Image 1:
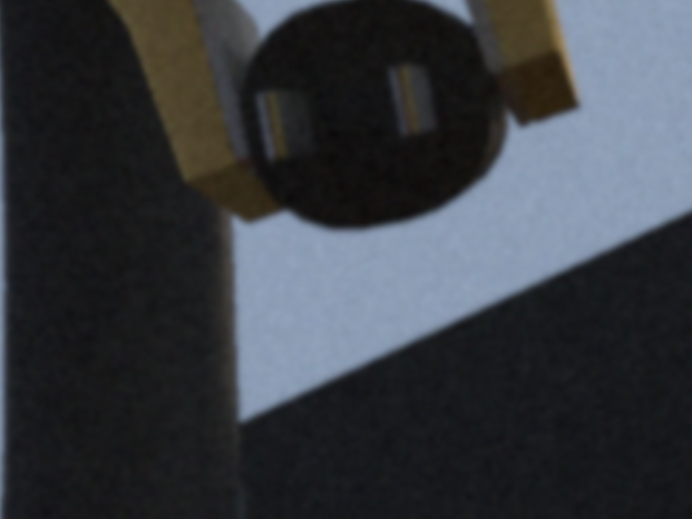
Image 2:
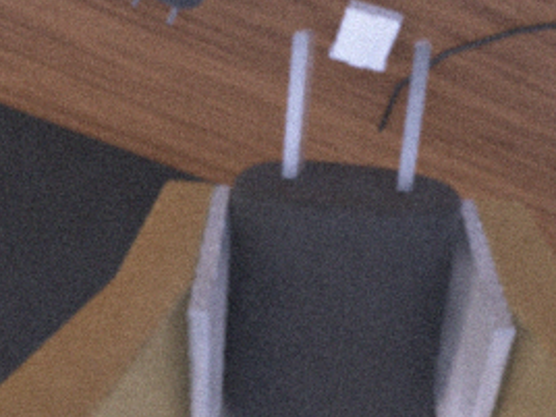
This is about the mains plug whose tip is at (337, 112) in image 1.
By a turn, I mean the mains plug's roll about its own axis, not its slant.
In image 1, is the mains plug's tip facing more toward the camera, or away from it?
toward
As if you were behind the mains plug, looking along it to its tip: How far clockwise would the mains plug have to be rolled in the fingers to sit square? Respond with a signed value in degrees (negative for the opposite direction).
8
